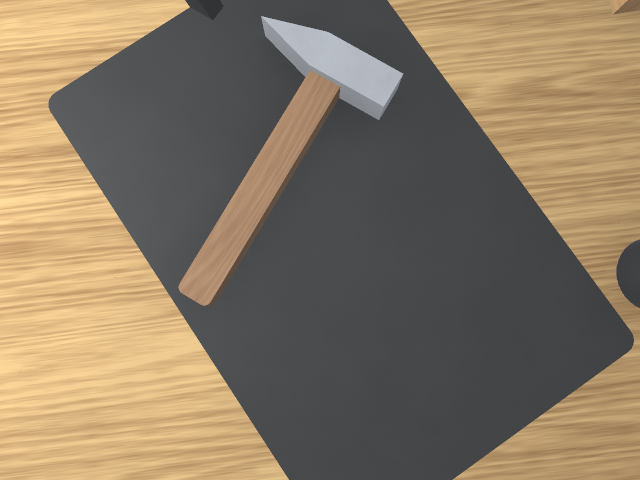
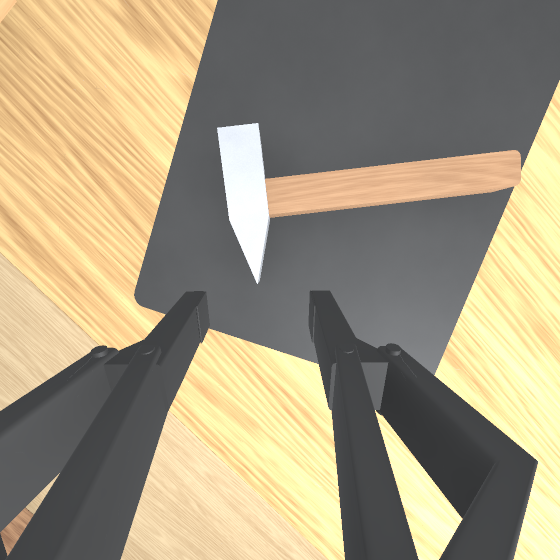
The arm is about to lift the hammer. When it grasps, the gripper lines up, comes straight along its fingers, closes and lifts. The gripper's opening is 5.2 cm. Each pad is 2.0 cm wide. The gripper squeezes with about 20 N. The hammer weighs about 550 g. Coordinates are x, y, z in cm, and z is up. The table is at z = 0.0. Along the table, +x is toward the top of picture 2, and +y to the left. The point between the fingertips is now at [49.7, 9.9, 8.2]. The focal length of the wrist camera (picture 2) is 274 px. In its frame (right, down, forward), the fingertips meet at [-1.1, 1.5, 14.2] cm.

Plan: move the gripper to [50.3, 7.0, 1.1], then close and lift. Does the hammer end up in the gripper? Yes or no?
No

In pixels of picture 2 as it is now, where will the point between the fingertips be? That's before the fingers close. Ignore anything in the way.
[301, 280]
